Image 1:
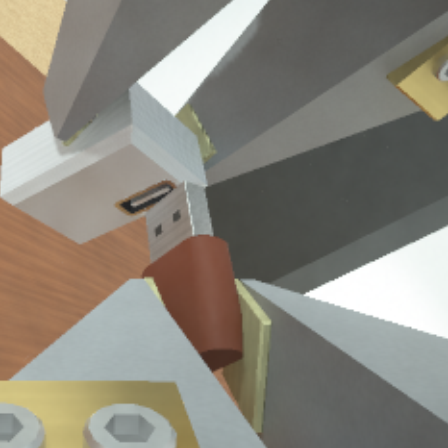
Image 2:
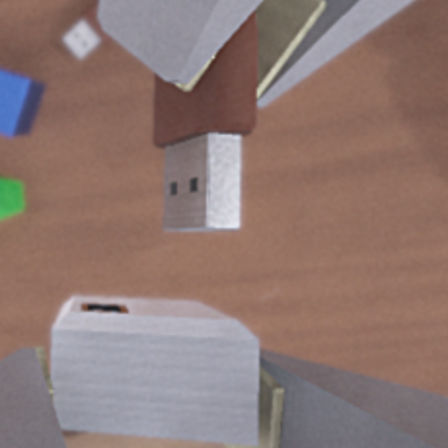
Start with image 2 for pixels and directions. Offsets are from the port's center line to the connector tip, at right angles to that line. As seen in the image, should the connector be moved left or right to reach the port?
Left

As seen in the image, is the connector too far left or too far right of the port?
Too far right

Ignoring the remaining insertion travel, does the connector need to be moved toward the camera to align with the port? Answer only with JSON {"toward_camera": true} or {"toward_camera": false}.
{"toward_camera": false}

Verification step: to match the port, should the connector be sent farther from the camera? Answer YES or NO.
YES
